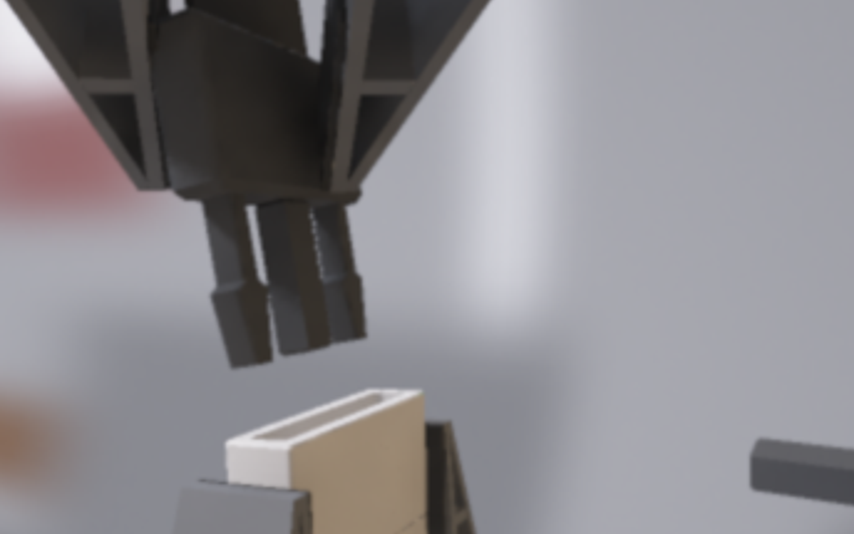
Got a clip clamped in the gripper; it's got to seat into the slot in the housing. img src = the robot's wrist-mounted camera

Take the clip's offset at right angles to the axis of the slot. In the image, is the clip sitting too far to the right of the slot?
No
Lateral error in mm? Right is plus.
-3.6 mm
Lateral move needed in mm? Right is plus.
3.6 mm
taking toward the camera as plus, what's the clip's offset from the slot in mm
+12.3 mm
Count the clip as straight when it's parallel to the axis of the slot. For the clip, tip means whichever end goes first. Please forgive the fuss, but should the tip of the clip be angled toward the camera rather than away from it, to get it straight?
No
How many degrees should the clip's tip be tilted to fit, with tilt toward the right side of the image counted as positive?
-7°
